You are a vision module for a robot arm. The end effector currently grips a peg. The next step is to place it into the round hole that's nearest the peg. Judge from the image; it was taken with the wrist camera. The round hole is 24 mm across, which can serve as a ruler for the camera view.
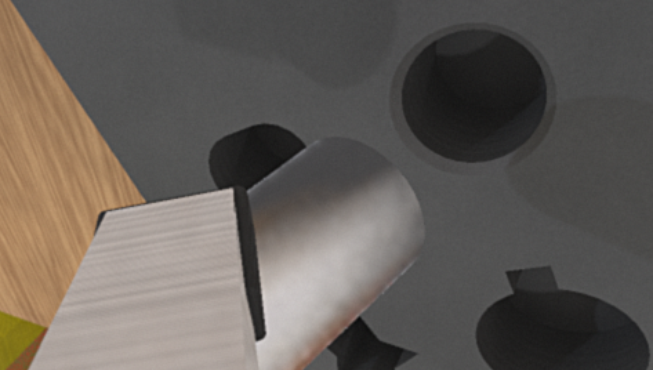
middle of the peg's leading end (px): (360, 205)
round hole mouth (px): (467, 105)
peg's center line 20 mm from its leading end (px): (273, 278)
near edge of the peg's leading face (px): (384, 157)
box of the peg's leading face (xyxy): [307, 141, 421, 262]
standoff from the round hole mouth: 30 mm
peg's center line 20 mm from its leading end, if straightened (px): (306, 288)
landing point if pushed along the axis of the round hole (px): (420, 112)
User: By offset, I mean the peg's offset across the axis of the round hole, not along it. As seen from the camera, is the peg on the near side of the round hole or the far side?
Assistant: far
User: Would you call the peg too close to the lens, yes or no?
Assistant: No
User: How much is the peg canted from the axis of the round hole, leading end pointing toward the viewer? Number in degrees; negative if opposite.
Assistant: 8
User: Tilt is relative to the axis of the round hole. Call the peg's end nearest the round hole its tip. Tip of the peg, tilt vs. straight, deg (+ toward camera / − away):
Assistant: 8°
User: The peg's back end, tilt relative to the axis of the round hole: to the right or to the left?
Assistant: left
